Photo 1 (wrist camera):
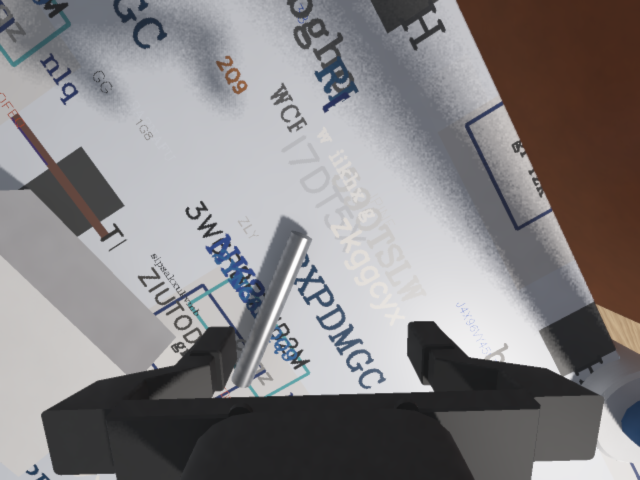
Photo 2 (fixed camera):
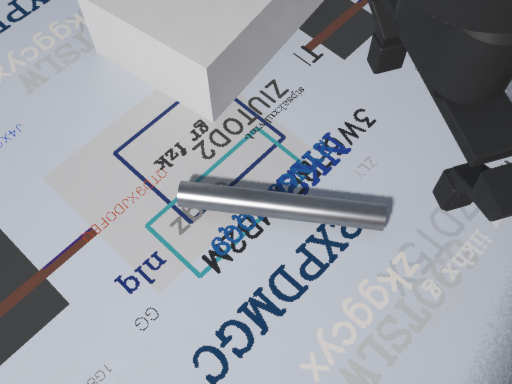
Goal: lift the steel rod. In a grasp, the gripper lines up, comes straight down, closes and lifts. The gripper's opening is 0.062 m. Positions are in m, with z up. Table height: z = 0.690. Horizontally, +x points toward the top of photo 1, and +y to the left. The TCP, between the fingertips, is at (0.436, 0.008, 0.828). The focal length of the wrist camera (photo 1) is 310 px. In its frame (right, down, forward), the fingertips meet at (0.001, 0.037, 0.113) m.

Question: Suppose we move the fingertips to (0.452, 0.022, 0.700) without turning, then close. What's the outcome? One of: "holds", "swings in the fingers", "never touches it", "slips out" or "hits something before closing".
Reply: slips out

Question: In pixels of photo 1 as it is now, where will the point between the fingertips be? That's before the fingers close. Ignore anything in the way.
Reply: (299, 236)

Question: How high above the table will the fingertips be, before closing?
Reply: 0.010 m

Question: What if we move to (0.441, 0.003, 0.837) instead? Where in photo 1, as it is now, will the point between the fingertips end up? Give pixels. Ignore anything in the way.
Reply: (336, 342)

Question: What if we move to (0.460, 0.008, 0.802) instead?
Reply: (320, 260)

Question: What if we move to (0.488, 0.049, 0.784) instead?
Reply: (232, 192)

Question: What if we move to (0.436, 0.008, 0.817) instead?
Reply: (321, 326)
